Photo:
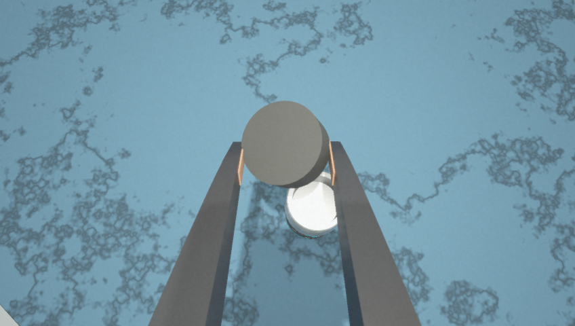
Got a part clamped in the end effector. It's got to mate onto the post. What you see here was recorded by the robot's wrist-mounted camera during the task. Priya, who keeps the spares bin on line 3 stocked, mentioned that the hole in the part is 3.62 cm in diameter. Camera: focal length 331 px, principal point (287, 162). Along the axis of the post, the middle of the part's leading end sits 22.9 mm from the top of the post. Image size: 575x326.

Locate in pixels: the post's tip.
(317, 199)

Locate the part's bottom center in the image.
(292, 149)

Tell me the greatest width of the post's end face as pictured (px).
60 px

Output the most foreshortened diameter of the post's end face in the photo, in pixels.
58 px

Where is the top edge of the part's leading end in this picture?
(290, 112)

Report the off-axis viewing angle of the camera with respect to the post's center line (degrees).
10 degrees

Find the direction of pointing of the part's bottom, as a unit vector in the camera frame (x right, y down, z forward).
[0.33, 0.16, 0.93]

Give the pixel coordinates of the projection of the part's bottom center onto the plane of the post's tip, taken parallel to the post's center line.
(291, 161)

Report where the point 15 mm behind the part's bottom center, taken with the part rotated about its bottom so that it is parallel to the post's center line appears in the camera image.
(292, 140)

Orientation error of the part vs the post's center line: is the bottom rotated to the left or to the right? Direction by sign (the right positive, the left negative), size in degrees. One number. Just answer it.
19

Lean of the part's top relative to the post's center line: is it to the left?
Yes

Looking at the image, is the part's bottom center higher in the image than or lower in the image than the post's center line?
Higher

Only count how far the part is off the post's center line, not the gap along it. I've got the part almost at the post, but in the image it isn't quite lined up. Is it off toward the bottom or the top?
top

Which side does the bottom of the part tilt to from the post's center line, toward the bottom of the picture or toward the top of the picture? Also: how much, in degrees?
Up, 5 degrees

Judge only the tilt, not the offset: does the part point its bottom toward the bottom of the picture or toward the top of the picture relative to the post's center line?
Up

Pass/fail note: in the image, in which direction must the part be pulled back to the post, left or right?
Right

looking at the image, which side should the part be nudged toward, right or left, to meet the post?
right

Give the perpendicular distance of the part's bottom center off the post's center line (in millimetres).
26.6 mm
